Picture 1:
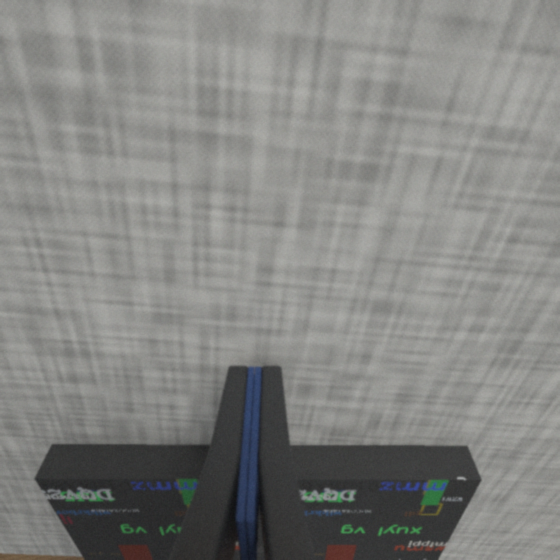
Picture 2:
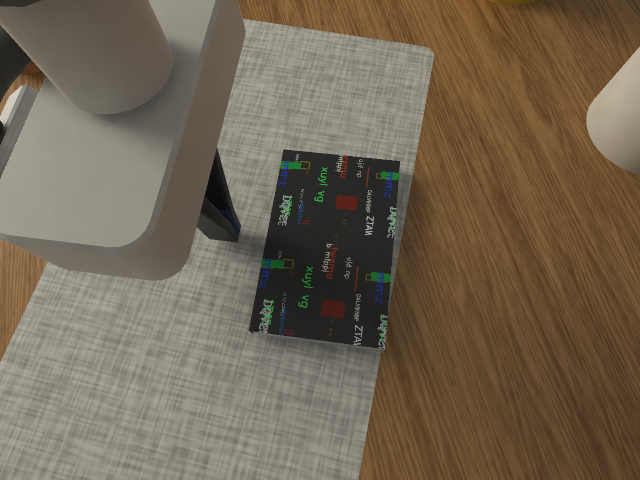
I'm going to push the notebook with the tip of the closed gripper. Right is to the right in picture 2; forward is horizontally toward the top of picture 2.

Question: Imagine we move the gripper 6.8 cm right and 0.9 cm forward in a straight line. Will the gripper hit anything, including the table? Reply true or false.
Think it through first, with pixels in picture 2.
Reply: Path of the gripper's tip: [224, 231] to [317, 219]
Height above the table: 0.5 cm to 0.5 cm
After 2.4 cm, a finger hits the notebook at [268, 234].
Answer: true
